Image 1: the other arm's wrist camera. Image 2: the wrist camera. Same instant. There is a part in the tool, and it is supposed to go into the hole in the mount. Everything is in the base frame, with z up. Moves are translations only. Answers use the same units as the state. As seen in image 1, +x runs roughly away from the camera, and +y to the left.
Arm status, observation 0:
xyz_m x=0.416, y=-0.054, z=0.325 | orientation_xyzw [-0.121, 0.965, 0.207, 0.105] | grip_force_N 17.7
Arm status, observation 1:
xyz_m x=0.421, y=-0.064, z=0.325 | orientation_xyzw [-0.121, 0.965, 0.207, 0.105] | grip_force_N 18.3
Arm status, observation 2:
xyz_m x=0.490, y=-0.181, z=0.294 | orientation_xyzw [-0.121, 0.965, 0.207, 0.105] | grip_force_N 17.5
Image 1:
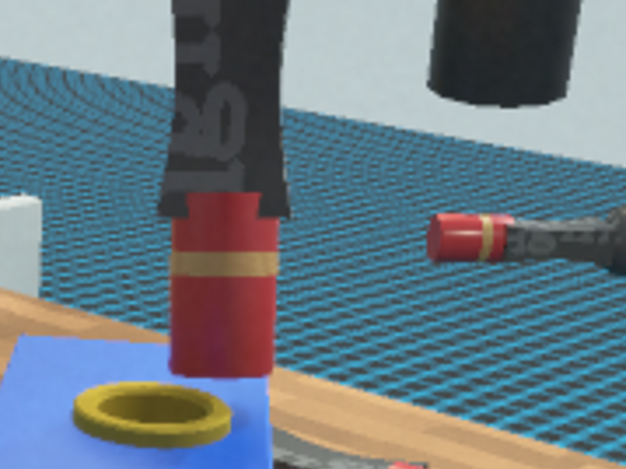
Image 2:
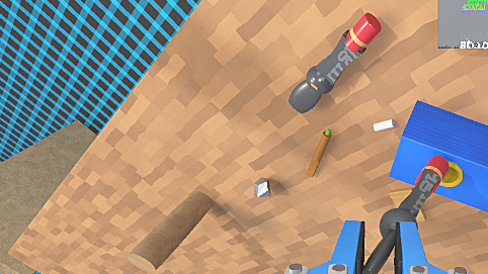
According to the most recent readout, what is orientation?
[-0.121, 0.965, 0.207, 0.105]

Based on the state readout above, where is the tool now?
x=0.490, y=-0.181, z=0.294

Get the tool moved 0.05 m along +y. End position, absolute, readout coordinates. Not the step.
x=0.490, y=-0.131, z=0.294
